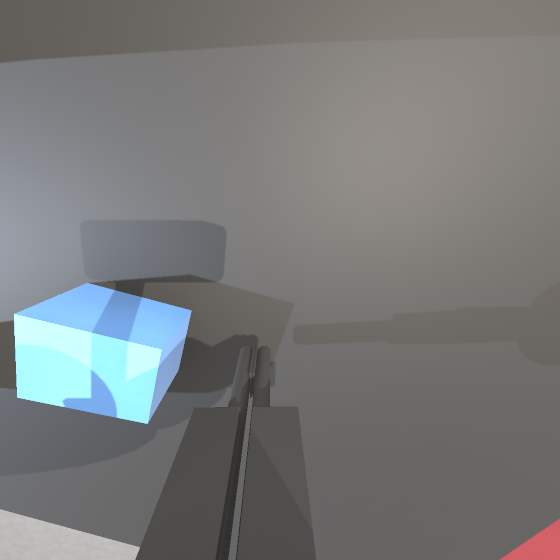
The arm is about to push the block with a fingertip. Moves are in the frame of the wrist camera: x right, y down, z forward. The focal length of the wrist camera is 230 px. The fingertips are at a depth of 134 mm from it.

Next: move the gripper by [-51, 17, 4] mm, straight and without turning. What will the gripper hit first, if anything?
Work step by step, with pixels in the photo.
Path of the gripper's tip: [255, 356] to [170, 381]
Height above the table: 20 mm to 20 mm
After 45 mm, a finger hits the block at [151, 400].
Answer: The block
